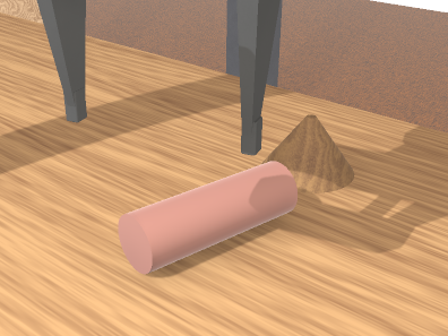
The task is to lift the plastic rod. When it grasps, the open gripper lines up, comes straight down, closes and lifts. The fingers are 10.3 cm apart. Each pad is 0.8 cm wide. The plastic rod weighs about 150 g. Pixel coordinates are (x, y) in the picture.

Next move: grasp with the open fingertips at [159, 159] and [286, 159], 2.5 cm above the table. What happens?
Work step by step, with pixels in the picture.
Way in: clear.
Between the pads: nothing. They close 2.0 cm to the side of it.
Answer: The fingers miss it, and close on air.
